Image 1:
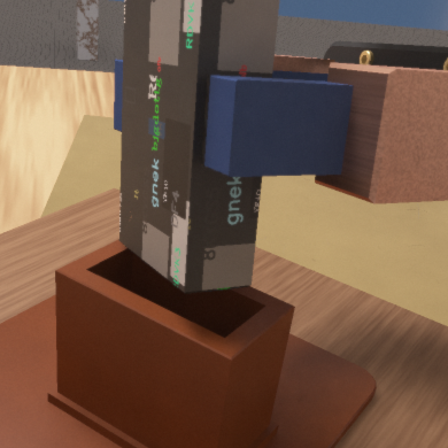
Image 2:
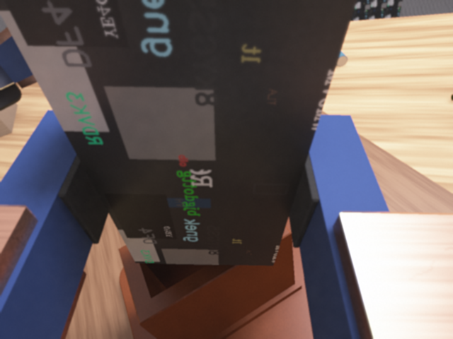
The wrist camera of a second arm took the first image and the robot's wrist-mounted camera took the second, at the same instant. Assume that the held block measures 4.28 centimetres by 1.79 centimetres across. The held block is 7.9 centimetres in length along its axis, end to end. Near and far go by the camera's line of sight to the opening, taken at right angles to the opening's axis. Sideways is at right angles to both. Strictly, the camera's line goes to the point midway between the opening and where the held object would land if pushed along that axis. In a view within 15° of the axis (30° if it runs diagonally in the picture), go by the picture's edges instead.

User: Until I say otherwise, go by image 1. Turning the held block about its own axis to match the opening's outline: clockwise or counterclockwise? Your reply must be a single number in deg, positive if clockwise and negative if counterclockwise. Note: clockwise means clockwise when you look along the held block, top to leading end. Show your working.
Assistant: Across its leading end, its midline runs from (150,266) to (208,261)
Matched to the opening, that would run from (160,270) to (198,257)
So it's rolled about 29° clockwise
=> -29
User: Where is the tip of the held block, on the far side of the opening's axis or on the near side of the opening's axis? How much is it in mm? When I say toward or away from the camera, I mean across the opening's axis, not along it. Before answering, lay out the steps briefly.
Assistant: Image 1: leading end at (180,263), opening at (174,287)
Image 2: leading end at (206,239), opening at (200,240)
Let g be the gap along the axis, d the offset away from image 1's camera, and s the offset to the right in image 1
s ≈ 0.7 mm
In image 1 it looks 6.2 mm out along the axis: 0.85 g + 0.53 d = 6.2
In image 2 it looks -0.4 mm out along the axis: 0.56 g - 0.67 d - 0.49 s = -0.4
Solving: g = 4.8 mm, d = 4.1 mm
=> Far side, 4.1 mm
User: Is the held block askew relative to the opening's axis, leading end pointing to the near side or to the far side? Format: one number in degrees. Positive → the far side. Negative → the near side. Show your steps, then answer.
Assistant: If it were straight, the held block would be seen about 60° from end-on
It's seen about 72° from end-on
Its top leans 72 - 60 = 12° to the far side, so its leading end points to the near side
=> -12
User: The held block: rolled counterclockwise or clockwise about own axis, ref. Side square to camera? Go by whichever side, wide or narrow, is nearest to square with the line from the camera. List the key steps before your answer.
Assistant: Across its leading end, its midline runs from (150,266) to (208,261)
Square to the camera, that would run from (148,261) to (211,265)
So it's rolled about 26° counterclockwise
=> Counterclockwise
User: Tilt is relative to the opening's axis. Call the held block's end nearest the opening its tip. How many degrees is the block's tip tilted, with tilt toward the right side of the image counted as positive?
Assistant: 2°
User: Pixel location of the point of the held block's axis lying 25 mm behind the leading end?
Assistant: (185,167)
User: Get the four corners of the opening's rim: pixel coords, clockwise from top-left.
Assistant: (85,269), (133,245), (266,305), (224,338)
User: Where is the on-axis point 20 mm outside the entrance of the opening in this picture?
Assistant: (181,217)
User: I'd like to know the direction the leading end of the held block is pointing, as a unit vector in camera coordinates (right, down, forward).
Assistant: [-0.07, 0.93, 0.37]
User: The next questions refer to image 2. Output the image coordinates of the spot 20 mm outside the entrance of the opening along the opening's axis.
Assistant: (184,207)
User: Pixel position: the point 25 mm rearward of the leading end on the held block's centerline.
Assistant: (202,195)
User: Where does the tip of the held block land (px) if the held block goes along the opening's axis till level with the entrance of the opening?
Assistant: (209,246)
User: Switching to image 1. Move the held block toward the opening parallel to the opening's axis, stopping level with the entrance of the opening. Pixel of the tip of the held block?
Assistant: (178,279)
